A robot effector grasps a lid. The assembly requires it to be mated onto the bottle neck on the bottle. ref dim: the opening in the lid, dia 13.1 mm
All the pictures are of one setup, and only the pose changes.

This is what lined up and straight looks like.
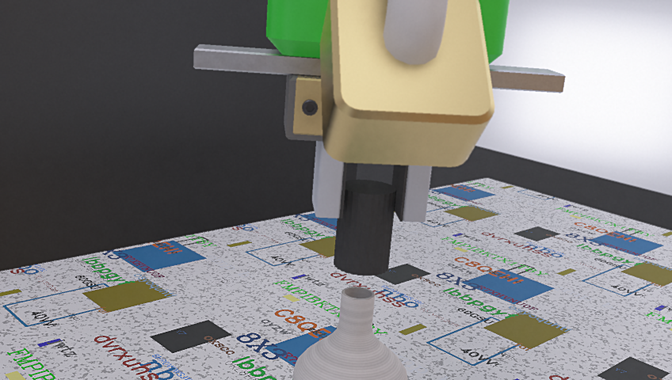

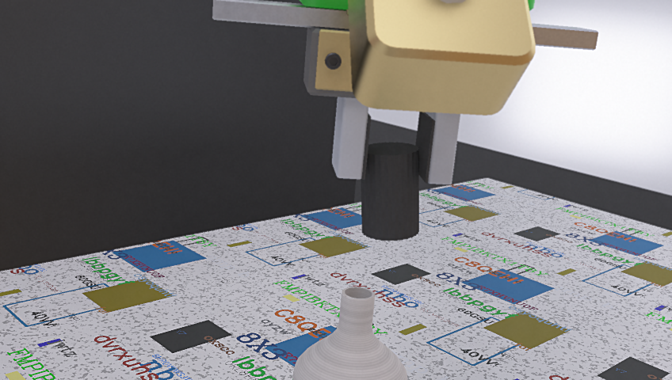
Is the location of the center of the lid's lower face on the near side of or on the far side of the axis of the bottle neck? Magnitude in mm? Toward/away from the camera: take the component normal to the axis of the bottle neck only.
4.9 mm to the near side
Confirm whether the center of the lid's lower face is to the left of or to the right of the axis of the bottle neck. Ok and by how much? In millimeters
8.7 mm right
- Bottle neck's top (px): (358, 292)
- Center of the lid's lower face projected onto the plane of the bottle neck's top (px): (383, 301)
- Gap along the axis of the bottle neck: 24.9 mm

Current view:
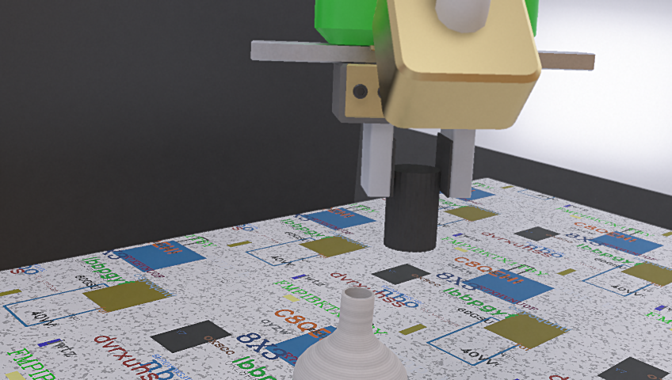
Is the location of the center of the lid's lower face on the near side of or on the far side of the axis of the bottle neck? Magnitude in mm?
16.7 mm to the far side
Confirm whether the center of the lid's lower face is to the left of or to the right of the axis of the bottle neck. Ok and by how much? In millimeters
16.1 mm right
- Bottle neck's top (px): (358, 292)
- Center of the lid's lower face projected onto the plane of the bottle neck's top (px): (405, 280)
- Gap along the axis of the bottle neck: 13.5 mm

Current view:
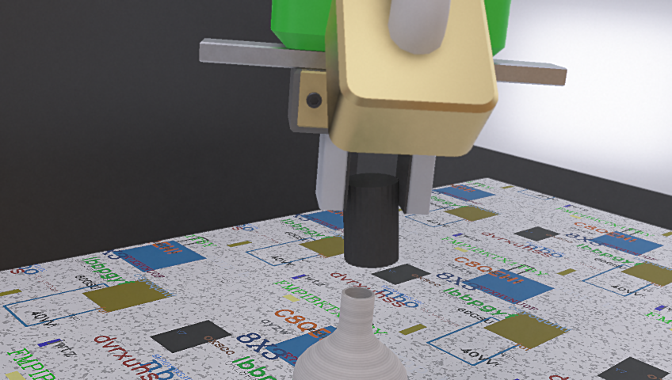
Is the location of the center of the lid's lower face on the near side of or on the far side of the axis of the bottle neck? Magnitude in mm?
2.9 mm to the far side
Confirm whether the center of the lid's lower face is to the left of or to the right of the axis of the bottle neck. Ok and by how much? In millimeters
3.3 mm right
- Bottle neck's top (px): (358, 292)
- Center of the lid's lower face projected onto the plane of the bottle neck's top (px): (368, 290)
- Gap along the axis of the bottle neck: 12.0 mm

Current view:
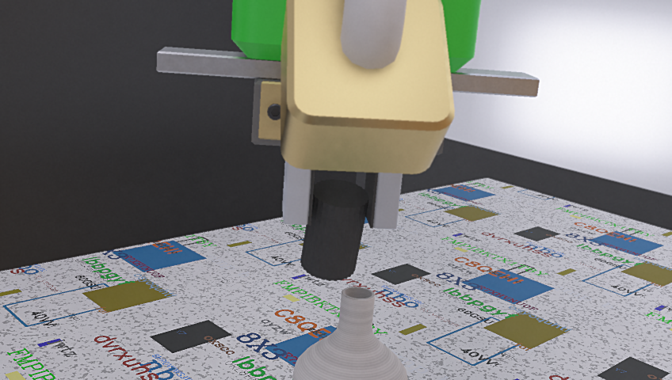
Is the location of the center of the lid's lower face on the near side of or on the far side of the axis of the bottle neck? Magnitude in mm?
1.9 mm to the near side
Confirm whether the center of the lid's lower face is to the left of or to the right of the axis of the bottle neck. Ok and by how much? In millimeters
11.2 mm left
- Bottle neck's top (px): (358, 292)
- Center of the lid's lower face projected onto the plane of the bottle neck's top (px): (325, 292)
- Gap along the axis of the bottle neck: 10.0 mm

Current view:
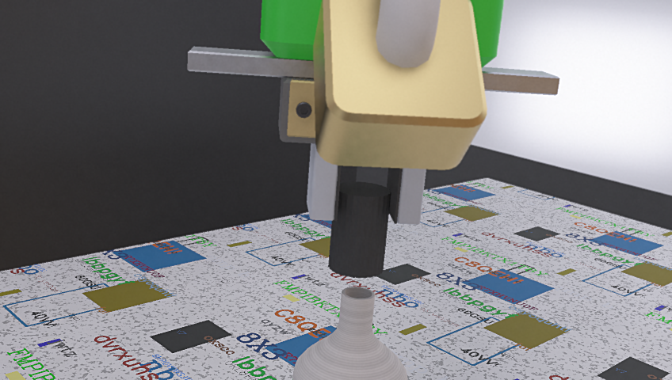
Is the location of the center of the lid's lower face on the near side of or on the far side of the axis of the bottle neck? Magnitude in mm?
0.4 mm to the near side
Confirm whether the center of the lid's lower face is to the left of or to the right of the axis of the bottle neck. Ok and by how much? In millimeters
1.7 mm left
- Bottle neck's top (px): (358, 292)
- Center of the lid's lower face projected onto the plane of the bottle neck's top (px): (353, 292)
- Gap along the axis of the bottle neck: 9.2 mm
